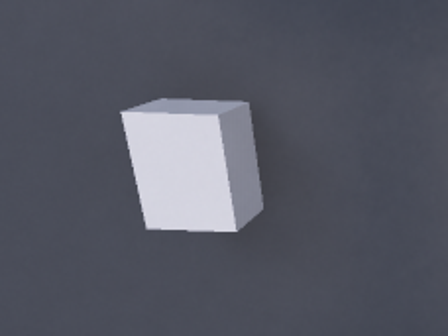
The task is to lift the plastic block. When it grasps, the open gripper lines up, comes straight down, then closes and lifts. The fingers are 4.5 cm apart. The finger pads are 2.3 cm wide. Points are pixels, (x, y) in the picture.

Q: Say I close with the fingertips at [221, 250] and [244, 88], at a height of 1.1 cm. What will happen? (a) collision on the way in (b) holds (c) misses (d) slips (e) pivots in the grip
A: b
